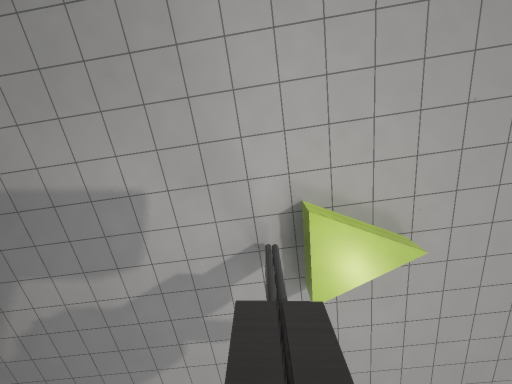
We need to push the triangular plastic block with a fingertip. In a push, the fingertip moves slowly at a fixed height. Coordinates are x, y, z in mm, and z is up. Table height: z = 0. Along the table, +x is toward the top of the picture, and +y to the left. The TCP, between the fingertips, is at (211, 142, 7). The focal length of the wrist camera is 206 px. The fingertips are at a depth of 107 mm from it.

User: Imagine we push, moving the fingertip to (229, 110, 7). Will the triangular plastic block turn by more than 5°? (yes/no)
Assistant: yes
